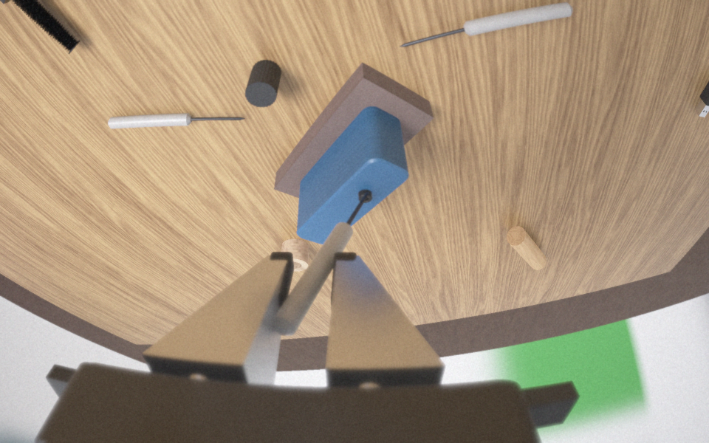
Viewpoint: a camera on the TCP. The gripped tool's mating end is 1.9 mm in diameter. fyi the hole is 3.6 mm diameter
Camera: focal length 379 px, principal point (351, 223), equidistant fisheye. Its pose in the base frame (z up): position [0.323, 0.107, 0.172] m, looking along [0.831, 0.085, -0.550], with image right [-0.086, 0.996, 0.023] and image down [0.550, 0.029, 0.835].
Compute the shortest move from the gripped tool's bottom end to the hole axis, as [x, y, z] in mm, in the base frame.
[8.7, -0.3, 0.0]
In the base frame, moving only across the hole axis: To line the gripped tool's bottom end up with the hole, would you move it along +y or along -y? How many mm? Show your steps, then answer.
Move right ≈ -1.6 mm, along [-0.15, 0.99, 0.00]
Move to the far side ≈ 8.5 mm, along [0.99, 0.15, 0.00]
y: -1.6 × 0.99 + 8.5 × 0.15 = -0.3 mm
So: 0.3 mm -y
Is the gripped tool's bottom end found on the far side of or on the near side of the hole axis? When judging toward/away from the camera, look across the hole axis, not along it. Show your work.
Tip at (368, 192), hole at (365, 199)
Gap along the axis ≈ 2.1 mm
Pushed straight in, it lands at (368, 188)
Its miss has a component of 10.6 px to the near side
Scale that way ≈ 1.24 px/mm
Offset = 10.6 / 1.24 = 8.5 mm
So: near side
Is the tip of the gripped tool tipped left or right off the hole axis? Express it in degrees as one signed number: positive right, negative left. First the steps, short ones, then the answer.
Tip at (368, 192)
50 mm back along its center line: (331, 250)
If it were straight, that would be at (373, 288)
The difference has a component of 38.5 px left
At about 2.56 px/mm, that's 38.5 / 2.56 = 15.0 mm
Its tail end leans asin(15.0 / 50) = 17° that way, so its tip points right
So: 17
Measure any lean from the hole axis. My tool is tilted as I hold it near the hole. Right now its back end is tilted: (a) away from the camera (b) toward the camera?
b
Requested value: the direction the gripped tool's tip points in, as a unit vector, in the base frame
[0.37, 0.36, -0.86]
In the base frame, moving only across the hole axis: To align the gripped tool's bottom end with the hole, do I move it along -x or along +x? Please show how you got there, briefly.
Move right ≈ -1.6 mm, along [-0.15, 0.99, 0.00]
Move to the far side ≈ 8.5 mm, along [0.99, 0.15, 0.00]
x: -1.6 × -0.15 + 8.5 × 0.99 = 8.7 mm
So: +x
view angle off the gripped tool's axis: 31°
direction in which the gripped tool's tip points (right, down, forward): [0.31, -0.50, 0.81]
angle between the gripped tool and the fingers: 19°
